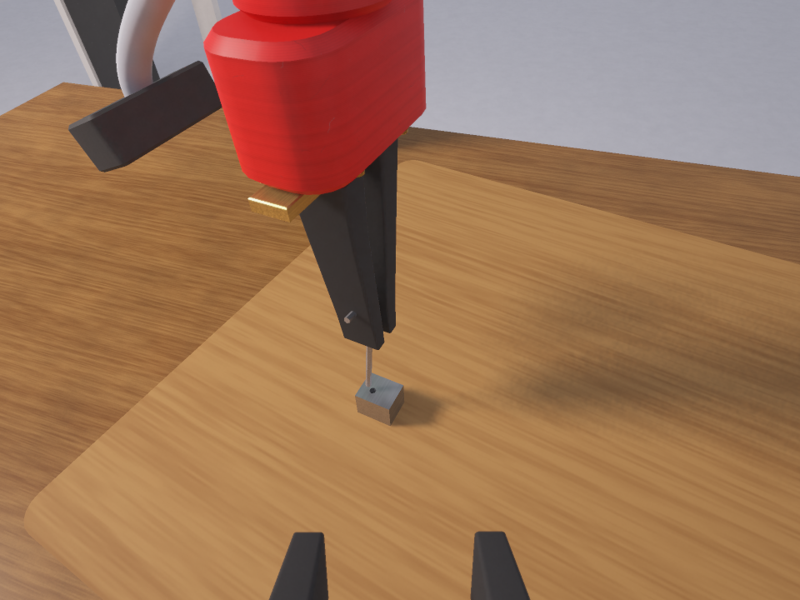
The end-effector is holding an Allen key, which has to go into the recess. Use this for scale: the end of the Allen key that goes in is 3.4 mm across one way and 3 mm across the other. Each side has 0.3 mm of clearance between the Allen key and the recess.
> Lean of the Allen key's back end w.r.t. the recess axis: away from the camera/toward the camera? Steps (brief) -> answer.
If it were straight, the Allen key would be seen about 36° from end-on
It's seen about 44° from end-on
Its back end leans 44 - 36 = 8° away from the camera, so its tip points toward the camera
Answer: Away
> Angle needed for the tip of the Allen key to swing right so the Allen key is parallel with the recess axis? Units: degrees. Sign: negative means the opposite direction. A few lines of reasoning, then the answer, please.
Tip at [368, 385]
20 mm back along its center line: [369, 359]
If it were straight, that would be at [365, 364]
The difference has a component of 3.9 px right
At about 1.81 px/mm, that's 3.9 / 1.81 = 2.2 mm
Its back end leans asin(2.2 / 20) = 6° that way, so its tip points left
Answer: +6
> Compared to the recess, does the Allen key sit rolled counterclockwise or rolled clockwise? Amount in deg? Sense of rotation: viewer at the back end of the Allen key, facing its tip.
Hard to tell from this view: probably between 40° clockwise and 8° counterclockwise. I'd look again from closer, or from another side.
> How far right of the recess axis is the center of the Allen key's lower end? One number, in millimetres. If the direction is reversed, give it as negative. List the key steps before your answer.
Tip at [368, 385], recess at [372, 390]
Gap along the axis ≈ 3.9 mm
Pushed straight in, it lands at [369, 389]
Its miss has a component of 3.6 px left
Scale that way ≈ 1.72 px/mm
Offset = 3.6 / 1.72 = 2.1 mm
Answer: -2.1
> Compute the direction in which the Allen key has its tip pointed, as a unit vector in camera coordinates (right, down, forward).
[-0.05, 0.80, 0.59]
